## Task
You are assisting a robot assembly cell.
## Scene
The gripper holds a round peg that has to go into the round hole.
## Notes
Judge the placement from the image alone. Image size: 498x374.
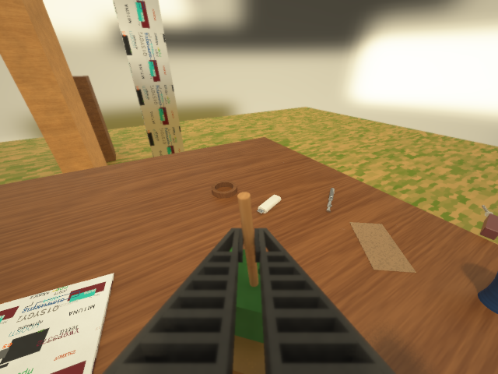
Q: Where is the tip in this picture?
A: (254, 282)
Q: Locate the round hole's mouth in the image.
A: (262, 271)
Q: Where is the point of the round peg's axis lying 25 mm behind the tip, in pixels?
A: (250, 256)
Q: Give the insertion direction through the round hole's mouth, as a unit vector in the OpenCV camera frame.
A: [0.00, 0.86, 0.51]
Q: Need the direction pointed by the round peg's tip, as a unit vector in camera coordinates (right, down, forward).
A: [0.08, 0.83, 0.56]
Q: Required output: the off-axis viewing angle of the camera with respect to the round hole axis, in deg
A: 37
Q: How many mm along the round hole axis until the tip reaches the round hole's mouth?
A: 2.1 mm
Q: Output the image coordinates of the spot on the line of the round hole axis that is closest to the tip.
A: (262, 269)
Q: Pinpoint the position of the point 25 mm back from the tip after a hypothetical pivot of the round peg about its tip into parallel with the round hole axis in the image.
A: (254, 253)
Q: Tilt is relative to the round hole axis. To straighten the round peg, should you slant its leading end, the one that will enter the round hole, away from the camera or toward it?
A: toward
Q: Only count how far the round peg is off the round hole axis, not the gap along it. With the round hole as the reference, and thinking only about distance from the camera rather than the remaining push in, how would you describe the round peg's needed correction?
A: Further from the camera
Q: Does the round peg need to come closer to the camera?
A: No.
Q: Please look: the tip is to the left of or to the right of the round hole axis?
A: Left
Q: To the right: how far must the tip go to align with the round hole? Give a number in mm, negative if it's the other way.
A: 5.1
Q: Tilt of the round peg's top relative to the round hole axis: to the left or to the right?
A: Left
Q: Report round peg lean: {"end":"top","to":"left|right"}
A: {"end":"top","to":"left"}
